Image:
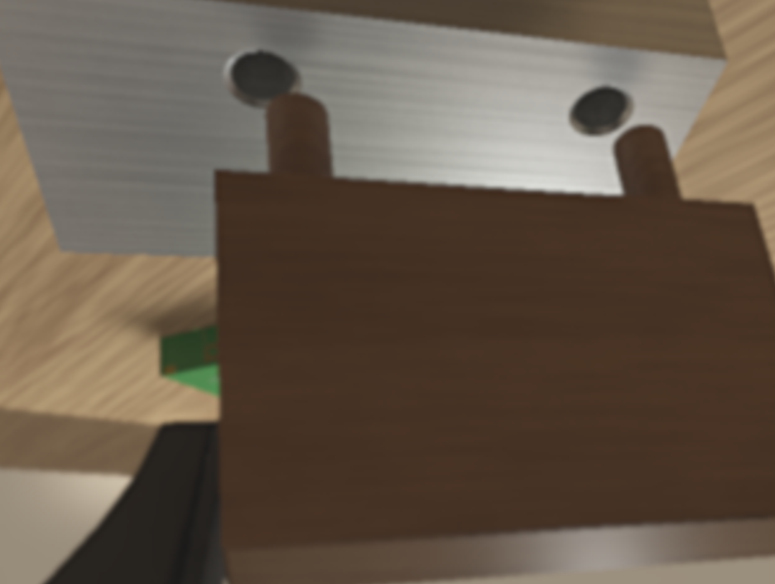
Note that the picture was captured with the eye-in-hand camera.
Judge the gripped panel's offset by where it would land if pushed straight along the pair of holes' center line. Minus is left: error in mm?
3.8 mm

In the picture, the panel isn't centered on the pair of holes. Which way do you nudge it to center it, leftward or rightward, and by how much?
Leftward, 3.8 mm

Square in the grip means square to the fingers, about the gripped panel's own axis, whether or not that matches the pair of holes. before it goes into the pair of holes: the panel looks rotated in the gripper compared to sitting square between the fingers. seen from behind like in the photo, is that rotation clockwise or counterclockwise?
clockwise

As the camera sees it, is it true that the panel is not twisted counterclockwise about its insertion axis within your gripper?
Yes
